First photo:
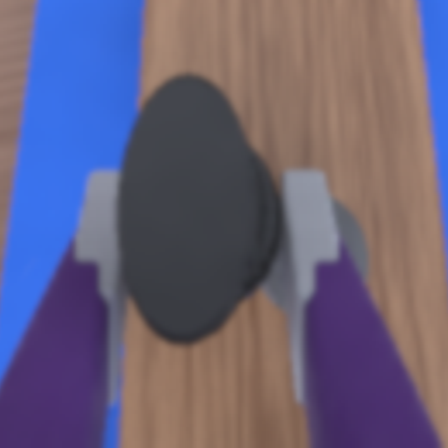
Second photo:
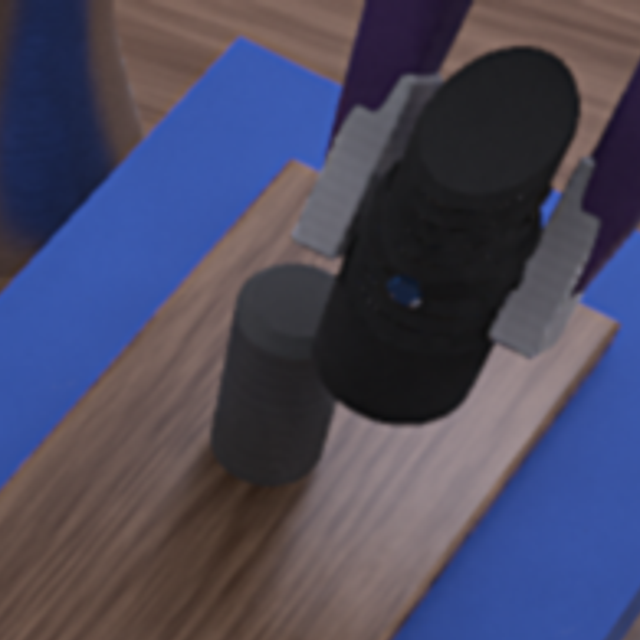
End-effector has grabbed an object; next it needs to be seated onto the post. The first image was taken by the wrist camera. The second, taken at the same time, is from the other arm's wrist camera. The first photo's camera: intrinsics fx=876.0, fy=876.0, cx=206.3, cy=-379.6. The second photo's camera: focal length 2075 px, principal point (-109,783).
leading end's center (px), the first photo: (213,221)
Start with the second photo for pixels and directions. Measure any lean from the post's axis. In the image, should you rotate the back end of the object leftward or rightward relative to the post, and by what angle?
Leftward, 4.2°
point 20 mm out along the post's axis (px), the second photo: (326,188)
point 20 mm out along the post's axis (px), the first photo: (331,253)
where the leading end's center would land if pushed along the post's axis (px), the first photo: (213,222)
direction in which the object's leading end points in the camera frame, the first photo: [0.08, 0.60, 0.79]
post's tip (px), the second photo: (300,299)
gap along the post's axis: 2.8 mm
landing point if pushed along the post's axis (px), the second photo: (389,373)
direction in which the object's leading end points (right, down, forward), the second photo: [-0.04, 0.41, 0.91]
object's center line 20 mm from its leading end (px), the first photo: (201,212)
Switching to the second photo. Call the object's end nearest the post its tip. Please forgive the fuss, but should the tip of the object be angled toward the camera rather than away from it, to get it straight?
Yes
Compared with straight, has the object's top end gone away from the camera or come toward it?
Toward
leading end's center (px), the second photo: (393,359)
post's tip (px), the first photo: (316,255)
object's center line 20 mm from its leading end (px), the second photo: (439,255)
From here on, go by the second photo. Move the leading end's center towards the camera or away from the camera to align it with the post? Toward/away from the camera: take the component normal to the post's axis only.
away
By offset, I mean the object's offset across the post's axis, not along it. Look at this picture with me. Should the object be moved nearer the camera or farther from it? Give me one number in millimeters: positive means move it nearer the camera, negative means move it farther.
-8.6 mm
